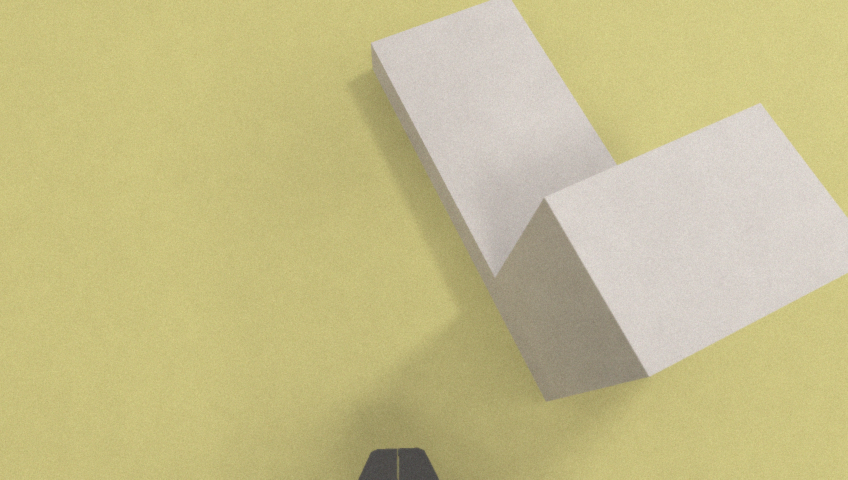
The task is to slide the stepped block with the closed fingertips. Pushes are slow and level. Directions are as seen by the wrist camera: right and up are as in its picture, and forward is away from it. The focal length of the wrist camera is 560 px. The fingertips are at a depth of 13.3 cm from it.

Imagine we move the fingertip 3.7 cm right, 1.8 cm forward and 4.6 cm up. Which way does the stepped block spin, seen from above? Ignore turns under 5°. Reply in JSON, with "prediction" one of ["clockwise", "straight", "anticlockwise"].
{"prediction": "straight"}

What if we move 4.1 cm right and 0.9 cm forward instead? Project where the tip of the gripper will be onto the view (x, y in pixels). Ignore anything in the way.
[559, 440]

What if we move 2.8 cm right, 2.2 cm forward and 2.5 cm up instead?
[502, 333]

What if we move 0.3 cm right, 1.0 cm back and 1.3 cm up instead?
[410, 414]

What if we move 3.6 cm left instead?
[248, 454]

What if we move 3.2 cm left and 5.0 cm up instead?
[262, 243]
